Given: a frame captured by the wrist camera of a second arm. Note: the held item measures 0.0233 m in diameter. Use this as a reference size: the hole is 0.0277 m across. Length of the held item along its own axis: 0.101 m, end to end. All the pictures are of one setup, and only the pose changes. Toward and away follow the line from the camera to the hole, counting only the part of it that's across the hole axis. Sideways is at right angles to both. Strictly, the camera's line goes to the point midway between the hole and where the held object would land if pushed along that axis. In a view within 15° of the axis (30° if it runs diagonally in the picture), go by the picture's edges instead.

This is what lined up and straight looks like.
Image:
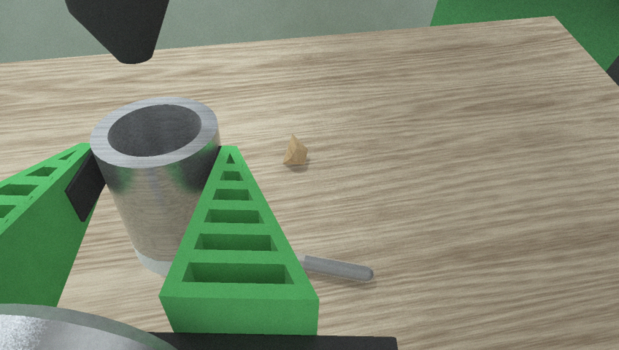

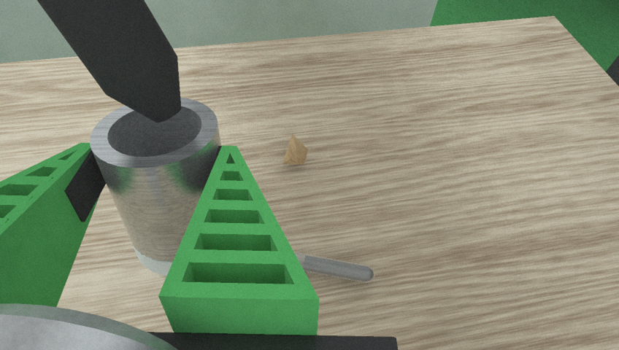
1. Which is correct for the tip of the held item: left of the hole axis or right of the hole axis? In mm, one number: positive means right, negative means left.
+4.7
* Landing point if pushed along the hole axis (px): (169, 120)
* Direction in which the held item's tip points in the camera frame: [0.38, 0.77, 0.51]

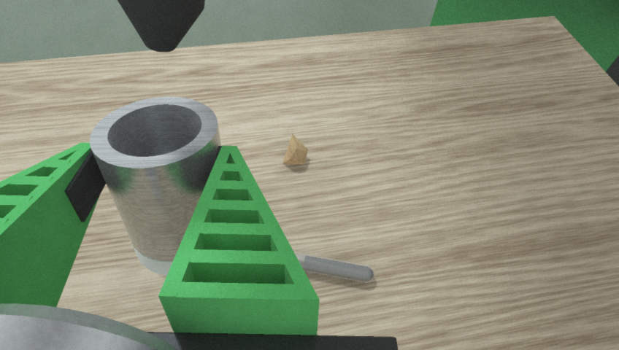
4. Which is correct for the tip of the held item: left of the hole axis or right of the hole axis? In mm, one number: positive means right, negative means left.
+7.4
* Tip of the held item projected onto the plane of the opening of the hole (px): (174, 104)
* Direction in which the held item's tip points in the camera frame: [-0.26, 0.69, 0.68]

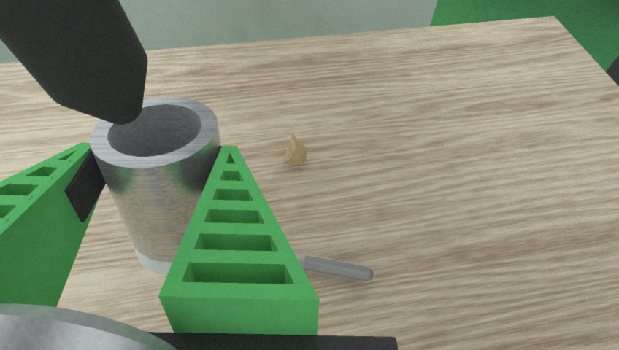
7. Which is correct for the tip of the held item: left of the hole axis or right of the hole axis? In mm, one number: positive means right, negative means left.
-6.5
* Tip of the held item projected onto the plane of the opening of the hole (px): (138, 152)
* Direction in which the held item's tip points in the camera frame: [0.07, 0.54, 0.84]

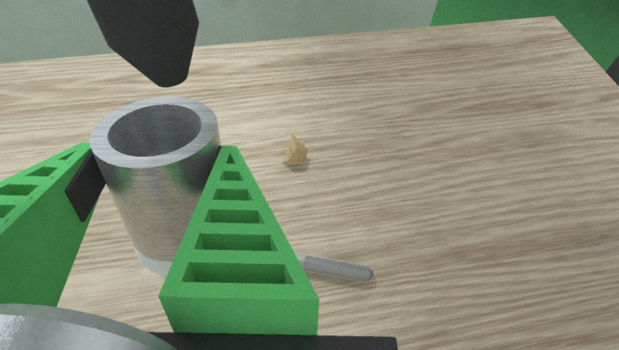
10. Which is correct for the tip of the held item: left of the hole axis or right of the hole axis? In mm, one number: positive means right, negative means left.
+7.7
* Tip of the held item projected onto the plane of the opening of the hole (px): (183, 129)
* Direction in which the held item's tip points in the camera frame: [0.09, 0.71, 0.70]

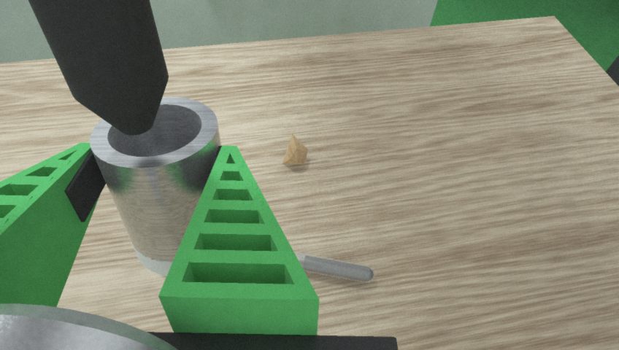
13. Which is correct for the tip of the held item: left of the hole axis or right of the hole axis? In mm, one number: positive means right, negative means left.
-4.8
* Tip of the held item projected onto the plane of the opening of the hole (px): (143, 145)
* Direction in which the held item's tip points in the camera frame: [-0.02, 0.71, 0.71]

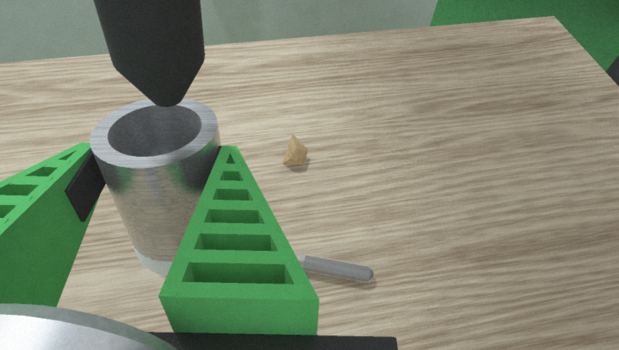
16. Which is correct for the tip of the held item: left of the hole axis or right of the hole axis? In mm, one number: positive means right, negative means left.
+5.5
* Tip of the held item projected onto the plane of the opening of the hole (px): (175, 128)
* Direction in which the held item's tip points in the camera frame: [-0.12, 0.63, 0.77]

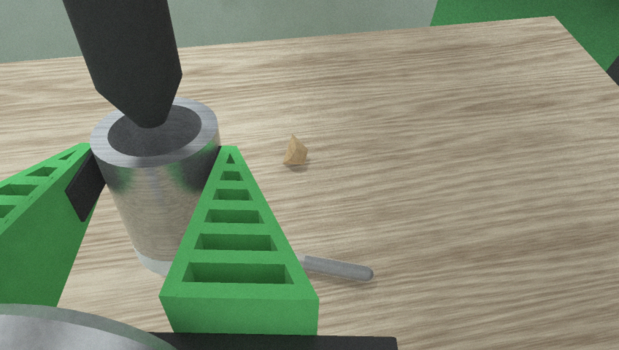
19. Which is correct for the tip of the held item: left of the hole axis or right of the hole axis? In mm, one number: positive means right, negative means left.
-0.5
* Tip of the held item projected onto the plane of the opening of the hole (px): (153, 128)
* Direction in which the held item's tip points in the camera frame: [-0.02, 0.75, 0.66]
